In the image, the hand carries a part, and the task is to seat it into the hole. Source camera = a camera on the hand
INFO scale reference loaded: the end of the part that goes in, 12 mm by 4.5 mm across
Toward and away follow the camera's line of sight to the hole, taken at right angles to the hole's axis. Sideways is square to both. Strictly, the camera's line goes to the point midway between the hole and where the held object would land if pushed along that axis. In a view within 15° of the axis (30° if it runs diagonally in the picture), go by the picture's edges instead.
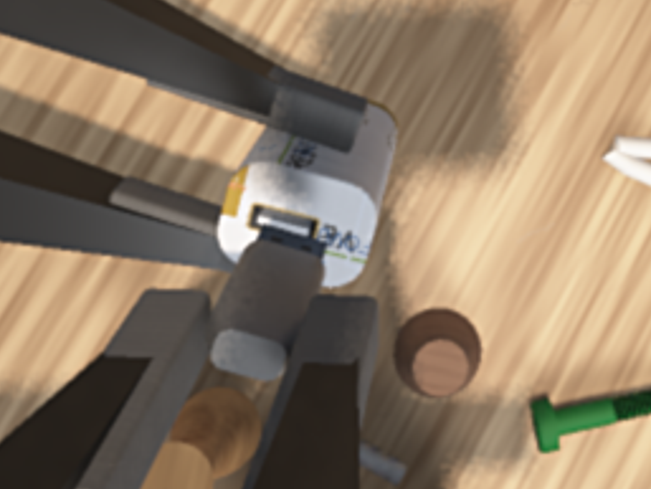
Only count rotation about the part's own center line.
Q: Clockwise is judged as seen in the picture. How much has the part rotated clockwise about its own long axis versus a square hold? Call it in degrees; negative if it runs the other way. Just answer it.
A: 17.5
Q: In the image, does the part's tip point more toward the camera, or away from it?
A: away
